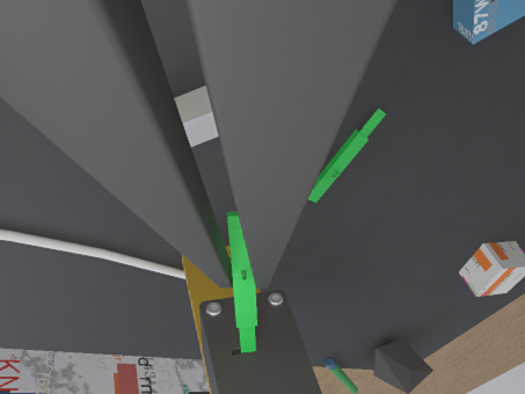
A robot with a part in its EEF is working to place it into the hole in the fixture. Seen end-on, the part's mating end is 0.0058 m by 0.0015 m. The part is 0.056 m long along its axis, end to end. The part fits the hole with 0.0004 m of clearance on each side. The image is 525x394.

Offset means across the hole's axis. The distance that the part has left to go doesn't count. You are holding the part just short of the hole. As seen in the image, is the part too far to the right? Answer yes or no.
Yes
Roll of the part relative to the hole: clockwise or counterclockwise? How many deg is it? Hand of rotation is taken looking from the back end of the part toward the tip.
Clockwise, 8°
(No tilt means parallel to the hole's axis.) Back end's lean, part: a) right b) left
b
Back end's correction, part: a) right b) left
a
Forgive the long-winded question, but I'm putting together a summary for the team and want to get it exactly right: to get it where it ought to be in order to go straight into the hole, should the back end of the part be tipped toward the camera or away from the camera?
Toward
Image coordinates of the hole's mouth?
[239, 350]
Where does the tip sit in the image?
[248, 350]
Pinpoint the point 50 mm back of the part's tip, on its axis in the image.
[240, 231]
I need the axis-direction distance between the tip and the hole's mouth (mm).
0.5 mm
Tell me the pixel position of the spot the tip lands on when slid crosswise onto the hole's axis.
[239, 350]
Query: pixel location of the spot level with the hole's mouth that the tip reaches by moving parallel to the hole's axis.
[248, 351]
